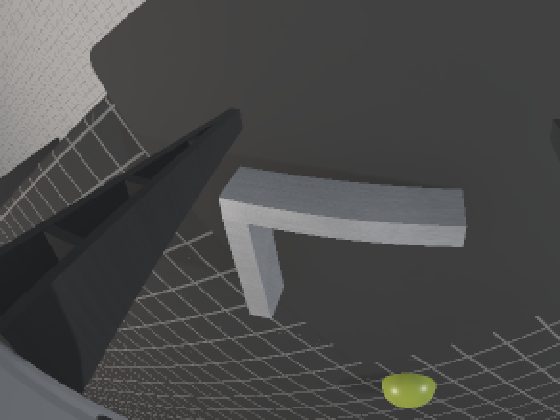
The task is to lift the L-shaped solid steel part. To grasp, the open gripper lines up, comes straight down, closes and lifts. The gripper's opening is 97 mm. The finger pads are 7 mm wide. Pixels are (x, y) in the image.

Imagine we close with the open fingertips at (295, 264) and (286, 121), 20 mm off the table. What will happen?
It's held firmly, and lifts cleanly.
